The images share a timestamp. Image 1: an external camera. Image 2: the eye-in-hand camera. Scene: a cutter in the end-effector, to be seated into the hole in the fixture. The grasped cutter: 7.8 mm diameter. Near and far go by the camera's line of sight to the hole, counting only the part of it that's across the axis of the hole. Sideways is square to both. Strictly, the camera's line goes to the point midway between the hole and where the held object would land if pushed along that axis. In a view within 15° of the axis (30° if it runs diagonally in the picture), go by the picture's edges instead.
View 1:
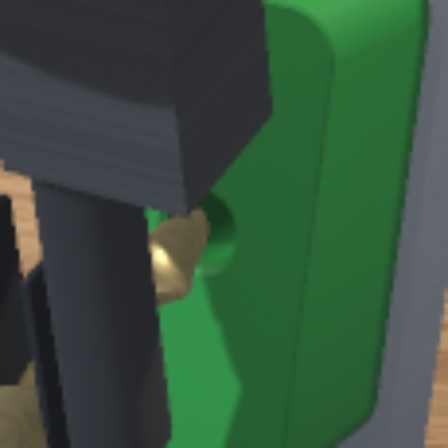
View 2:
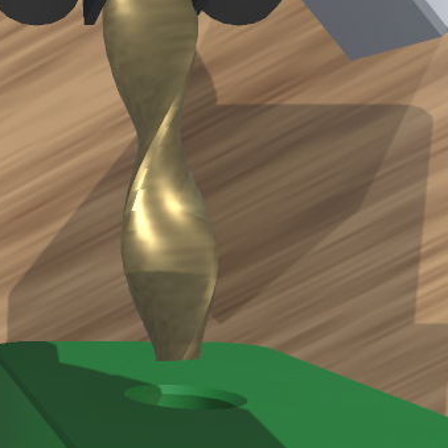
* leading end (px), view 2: (177, 359)

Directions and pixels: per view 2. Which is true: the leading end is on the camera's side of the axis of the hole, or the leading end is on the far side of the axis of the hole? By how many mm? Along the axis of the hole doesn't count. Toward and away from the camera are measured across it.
1 mm to the camera's side
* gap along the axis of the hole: 3 mm
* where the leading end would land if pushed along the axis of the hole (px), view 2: (175, 397)
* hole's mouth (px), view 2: (184, 396)

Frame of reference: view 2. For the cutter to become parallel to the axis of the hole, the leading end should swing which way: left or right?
left
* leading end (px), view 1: (191, 238)
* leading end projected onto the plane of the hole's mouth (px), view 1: (205, 230)
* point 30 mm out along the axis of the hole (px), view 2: (205, 34)
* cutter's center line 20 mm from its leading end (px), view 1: (108, 326)

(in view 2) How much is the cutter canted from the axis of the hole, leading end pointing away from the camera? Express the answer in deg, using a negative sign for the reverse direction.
-8

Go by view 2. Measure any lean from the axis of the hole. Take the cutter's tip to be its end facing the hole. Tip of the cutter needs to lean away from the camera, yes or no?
Yes
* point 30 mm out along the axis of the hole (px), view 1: (54, 310)
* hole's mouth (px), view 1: (198, 231)
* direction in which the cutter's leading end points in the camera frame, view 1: [0.37, -0.38, 0.85]

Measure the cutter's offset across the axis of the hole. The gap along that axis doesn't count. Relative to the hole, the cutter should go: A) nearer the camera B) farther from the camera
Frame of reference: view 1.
B

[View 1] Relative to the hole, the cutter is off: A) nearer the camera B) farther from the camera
A
